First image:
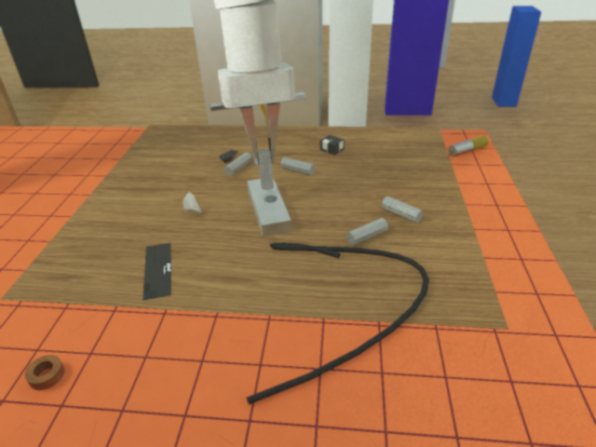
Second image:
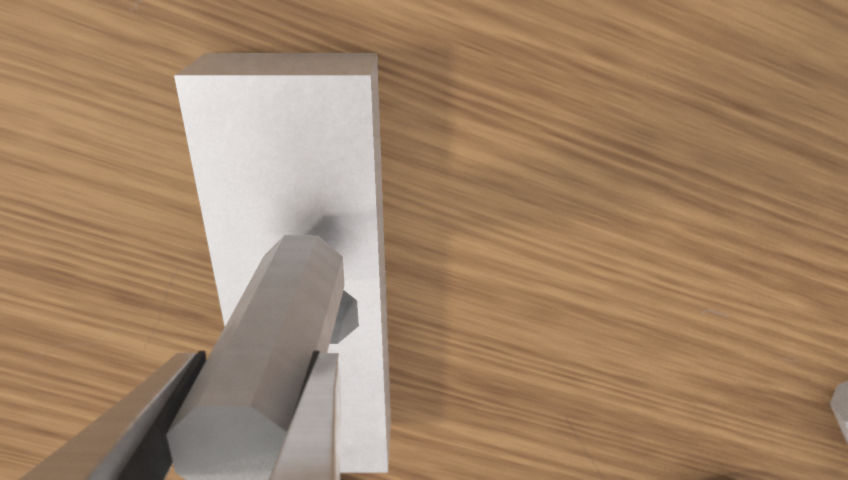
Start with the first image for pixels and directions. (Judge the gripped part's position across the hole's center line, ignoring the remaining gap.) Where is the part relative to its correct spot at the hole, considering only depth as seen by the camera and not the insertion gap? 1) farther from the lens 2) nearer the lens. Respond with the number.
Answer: 1
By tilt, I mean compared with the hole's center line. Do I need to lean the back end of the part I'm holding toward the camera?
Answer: Yes.
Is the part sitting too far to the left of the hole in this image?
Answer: Yes
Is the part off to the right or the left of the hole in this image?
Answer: The left
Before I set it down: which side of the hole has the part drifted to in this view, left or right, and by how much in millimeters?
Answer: Left, 3 millimeters
